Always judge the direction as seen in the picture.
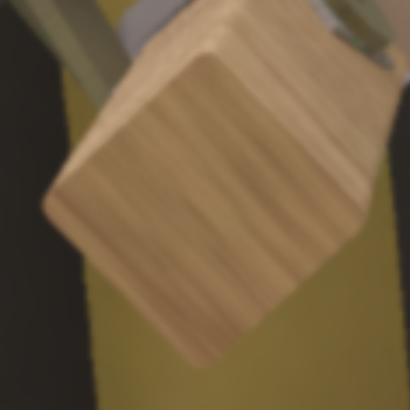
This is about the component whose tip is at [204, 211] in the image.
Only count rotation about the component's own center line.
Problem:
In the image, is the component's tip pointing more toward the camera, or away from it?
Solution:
toward
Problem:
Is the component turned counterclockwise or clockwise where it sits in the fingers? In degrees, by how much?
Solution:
counterclockwise, 2°
